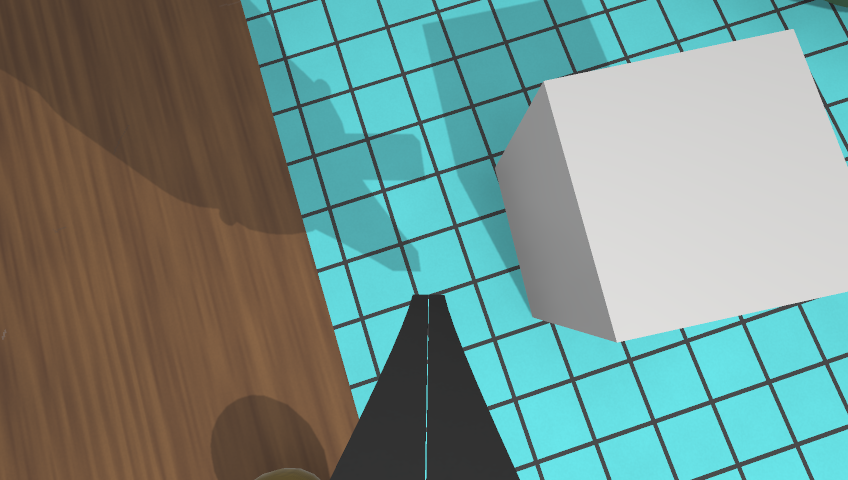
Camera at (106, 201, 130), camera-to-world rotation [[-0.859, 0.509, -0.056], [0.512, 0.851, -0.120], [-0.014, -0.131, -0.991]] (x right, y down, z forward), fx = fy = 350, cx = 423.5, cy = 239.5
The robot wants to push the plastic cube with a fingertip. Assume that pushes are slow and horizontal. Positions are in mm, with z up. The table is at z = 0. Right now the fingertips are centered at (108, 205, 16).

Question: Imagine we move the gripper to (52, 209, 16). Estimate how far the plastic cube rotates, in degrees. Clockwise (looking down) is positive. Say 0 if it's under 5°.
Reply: 0

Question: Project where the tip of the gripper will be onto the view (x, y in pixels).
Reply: (580, 224)

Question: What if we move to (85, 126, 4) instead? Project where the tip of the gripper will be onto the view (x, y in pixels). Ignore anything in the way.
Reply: (373, 91)
